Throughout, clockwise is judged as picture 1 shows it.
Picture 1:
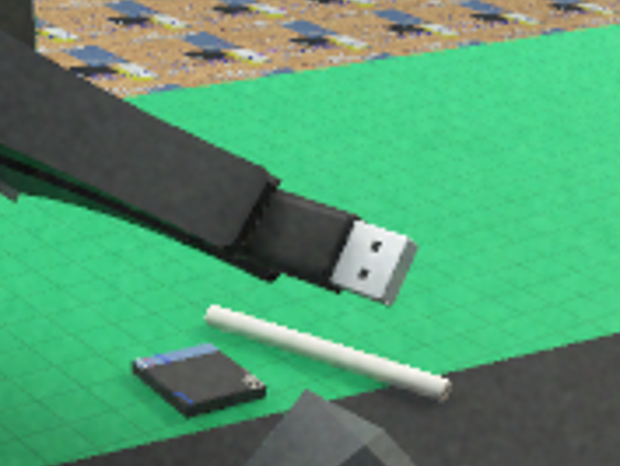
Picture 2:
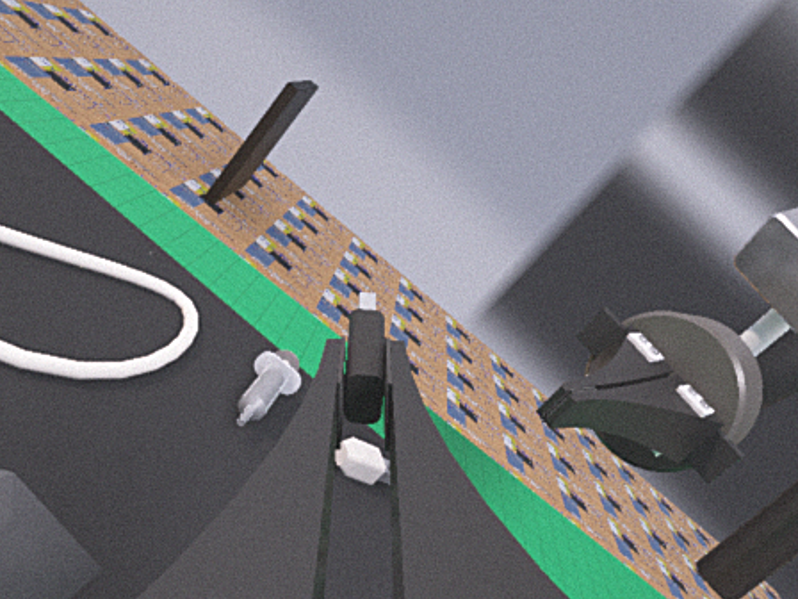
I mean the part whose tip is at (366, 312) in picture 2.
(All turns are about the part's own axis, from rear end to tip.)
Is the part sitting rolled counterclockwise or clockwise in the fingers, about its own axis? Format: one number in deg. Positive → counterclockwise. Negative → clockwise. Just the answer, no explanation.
3
